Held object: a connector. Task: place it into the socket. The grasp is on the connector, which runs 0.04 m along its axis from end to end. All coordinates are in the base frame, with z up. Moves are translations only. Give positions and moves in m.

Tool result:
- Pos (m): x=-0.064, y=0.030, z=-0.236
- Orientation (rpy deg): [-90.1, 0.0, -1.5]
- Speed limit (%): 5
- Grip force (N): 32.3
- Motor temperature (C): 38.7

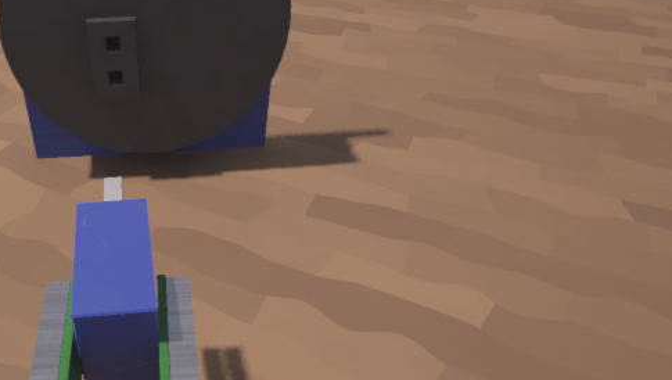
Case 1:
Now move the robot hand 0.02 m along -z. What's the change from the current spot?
x=0.000, y=0.000, z=-0.020
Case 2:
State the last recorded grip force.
32.3 N
